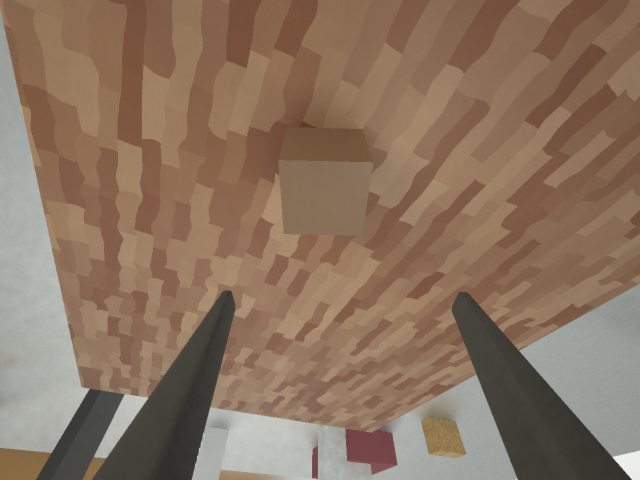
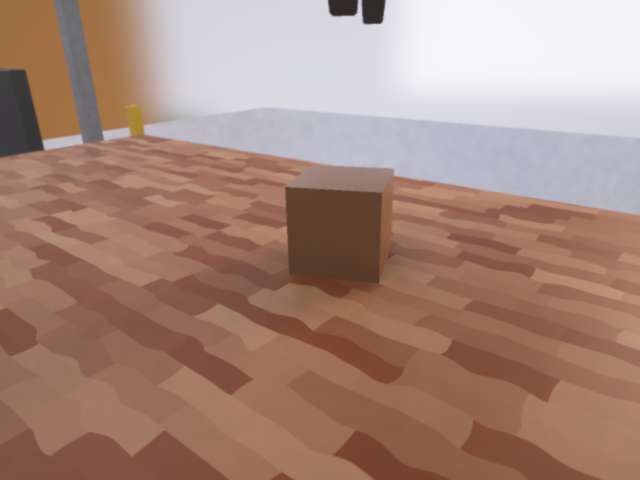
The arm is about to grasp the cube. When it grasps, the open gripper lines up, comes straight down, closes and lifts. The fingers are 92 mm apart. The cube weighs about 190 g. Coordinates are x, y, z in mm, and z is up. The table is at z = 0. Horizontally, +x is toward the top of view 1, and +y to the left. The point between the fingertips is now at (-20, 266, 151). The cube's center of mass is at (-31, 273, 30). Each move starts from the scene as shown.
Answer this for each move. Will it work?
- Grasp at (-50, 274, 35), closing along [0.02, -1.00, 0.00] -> Yes
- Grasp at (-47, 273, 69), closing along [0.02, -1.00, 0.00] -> No
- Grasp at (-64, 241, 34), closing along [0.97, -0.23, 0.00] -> No
